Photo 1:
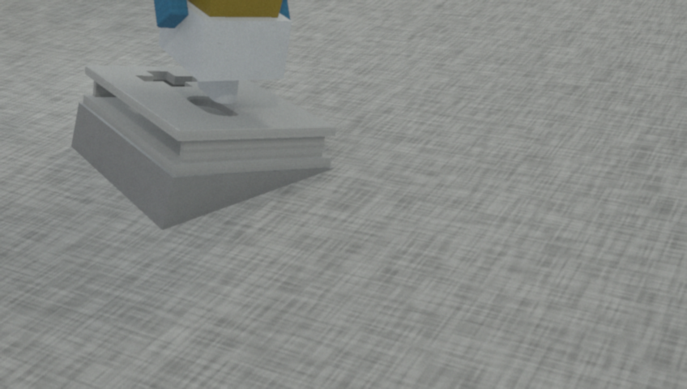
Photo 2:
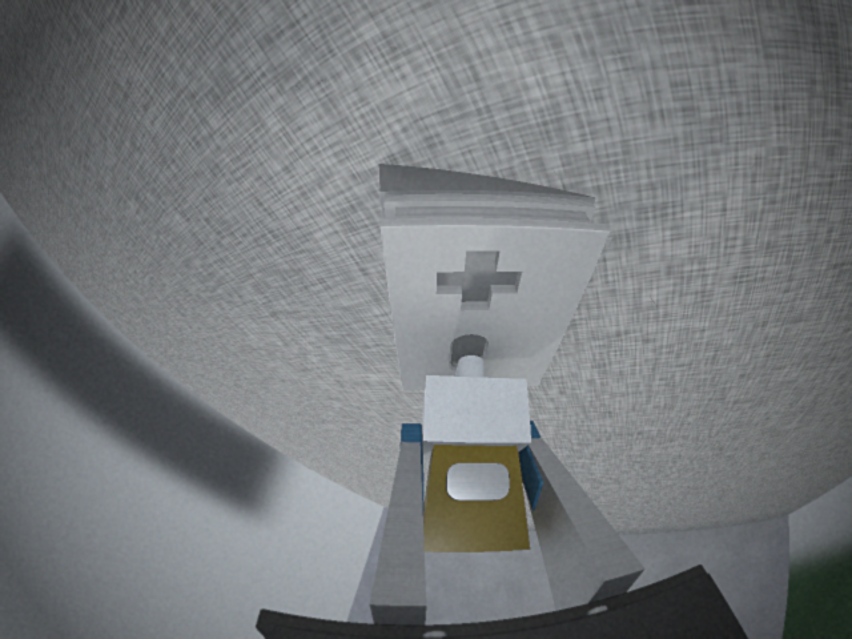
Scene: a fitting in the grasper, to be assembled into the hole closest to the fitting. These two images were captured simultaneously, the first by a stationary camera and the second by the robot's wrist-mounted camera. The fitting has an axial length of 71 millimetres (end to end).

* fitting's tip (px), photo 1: x=216, y=93
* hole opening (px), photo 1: x=213, y=105
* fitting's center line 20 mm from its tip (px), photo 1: x=221, y=45
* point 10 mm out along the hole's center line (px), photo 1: x=216, y=81
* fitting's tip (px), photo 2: x=468, y=368
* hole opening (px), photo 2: x=467, y=355
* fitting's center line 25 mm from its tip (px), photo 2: x=468, y=426
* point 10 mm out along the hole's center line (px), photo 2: x=469, y=376
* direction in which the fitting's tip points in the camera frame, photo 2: [0.04, -0.84, 0.54]
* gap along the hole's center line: 5 mm
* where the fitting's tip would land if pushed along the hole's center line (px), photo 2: x=467, y=356
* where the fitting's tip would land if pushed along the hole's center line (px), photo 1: x=214, y=106
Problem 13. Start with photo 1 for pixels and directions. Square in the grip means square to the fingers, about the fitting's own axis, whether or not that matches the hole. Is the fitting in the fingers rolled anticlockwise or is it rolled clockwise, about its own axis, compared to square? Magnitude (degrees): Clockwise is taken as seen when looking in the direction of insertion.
0.1° anticlockwise
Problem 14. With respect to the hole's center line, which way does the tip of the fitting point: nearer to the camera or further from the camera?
further
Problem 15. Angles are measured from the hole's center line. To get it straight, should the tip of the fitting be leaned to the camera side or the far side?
Lean it 6.4° to the camera side.
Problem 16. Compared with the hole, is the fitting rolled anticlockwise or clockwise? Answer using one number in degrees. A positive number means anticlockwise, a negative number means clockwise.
-2.7
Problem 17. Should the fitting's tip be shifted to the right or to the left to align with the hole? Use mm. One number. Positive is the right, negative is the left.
-1
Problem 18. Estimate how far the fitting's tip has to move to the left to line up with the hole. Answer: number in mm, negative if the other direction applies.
1
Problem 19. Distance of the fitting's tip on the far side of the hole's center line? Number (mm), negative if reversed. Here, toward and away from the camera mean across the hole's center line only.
-1
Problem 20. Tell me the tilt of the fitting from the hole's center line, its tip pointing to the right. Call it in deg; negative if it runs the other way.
0.1
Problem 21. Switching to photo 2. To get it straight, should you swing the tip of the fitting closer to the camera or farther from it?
farther
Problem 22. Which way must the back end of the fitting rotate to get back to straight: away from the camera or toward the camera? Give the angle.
Toward the camera, 5.1°
